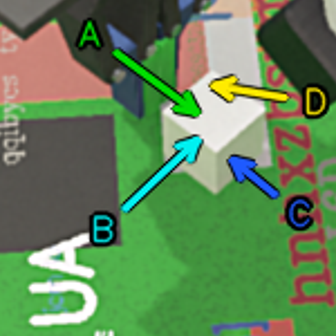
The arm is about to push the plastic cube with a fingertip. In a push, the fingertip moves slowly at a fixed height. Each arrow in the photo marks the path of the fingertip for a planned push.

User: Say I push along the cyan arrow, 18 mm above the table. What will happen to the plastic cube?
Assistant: It slides along with almost no turn.
